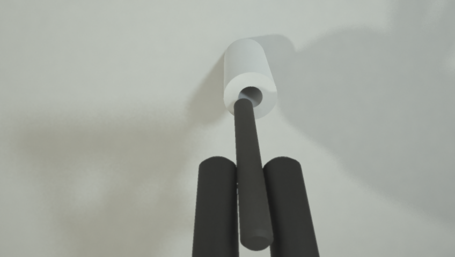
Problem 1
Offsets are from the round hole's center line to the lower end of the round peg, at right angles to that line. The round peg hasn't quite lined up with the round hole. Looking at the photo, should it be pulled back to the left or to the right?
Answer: It should be pulled back to the right.
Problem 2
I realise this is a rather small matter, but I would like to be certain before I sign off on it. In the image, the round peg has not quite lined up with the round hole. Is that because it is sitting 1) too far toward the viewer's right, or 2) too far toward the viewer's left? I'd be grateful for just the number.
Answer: 2
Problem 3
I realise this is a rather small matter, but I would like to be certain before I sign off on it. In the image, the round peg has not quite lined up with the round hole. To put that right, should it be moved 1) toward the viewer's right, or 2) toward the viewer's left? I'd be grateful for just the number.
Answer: 1
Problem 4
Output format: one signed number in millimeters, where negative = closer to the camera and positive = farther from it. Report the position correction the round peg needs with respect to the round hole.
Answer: -2
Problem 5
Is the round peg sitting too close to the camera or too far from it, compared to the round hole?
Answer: Too far
